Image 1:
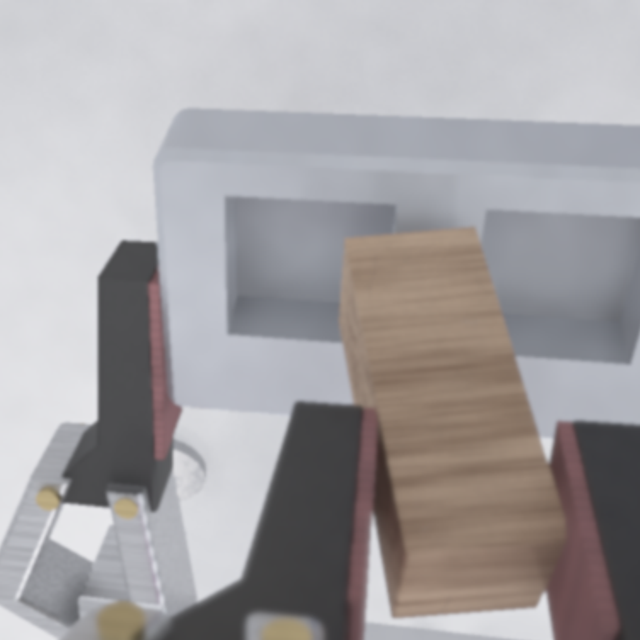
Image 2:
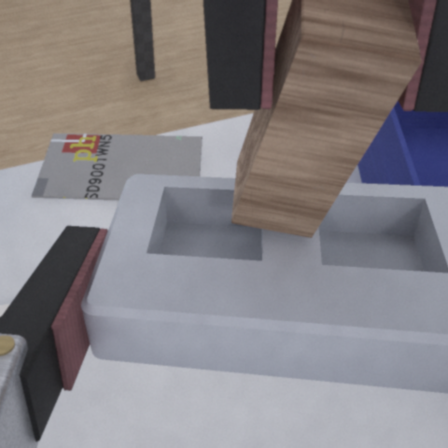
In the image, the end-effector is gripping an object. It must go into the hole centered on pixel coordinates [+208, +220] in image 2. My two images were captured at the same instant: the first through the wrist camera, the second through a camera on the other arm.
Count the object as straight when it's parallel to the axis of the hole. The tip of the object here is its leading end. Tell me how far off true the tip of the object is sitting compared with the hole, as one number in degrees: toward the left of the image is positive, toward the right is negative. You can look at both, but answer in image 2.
11.7°
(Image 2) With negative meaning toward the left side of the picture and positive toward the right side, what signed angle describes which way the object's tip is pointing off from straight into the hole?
-11.7°
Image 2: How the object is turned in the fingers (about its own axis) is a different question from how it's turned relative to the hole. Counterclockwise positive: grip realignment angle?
+1.6°
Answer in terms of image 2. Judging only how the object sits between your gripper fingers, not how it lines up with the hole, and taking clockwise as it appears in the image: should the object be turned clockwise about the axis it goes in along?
No
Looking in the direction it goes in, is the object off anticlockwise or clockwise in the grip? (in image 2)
clockwise
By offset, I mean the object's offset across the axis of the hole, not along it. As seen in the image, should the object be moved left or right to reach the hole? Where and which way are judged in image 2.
Left
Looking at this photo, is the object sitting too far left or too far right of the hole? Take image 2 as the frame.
It's sitting too far right.
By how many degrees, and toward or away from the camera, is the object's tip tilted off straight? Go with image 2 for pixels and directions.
15.4 degrees, away from the camera.
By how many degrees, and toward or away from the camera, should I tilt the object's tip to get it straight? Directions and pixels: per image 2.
15.4 degrees, toward the camera.
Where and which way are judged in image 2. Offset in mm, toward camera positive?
-3.1 mm
